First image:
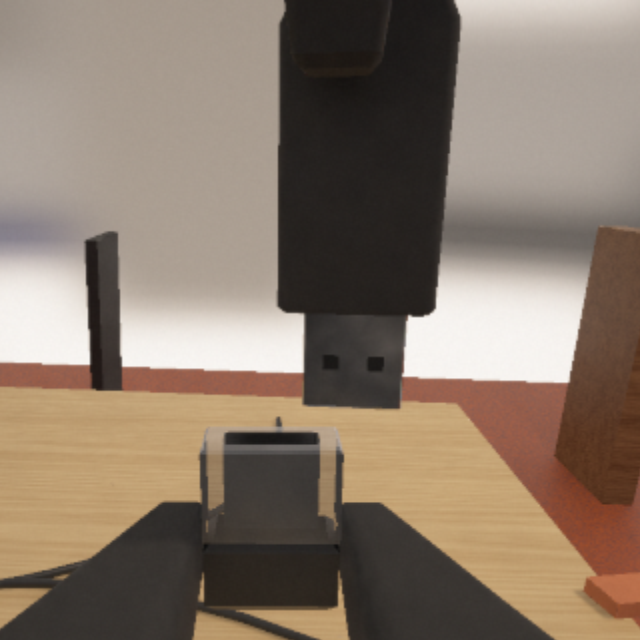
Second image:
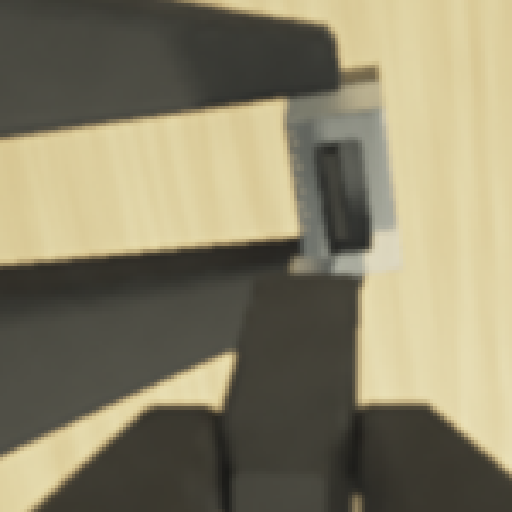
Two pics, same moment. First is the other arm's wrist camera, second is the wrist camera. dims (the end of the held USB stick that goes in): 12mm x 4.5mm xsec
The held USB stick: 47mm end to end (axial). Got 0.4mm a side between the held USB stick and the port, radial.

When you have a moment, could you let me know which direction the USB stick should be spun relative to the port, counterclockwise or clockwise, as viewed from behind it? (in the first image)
Counterclockwise
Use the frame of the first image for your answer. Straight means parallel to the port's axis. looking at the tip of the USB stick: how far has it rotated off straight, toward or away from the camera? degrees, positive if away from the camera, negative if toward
+2°
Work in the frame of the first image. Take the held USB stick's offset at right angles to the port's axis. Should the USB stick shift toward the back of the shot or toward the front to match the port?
Toward the back
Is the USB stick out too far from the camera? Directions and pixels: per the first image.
No
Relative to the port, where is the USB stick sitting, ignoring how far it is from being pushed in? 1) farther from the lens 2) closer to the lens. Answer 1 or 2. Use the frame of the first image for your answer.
2
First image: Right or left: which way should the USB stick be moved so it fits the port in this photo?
left
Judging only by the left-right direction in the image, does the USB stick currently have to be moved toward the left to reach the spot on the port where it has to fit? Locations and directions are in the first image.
Yes
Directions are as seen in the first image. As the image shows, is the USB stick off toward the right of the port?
Yes
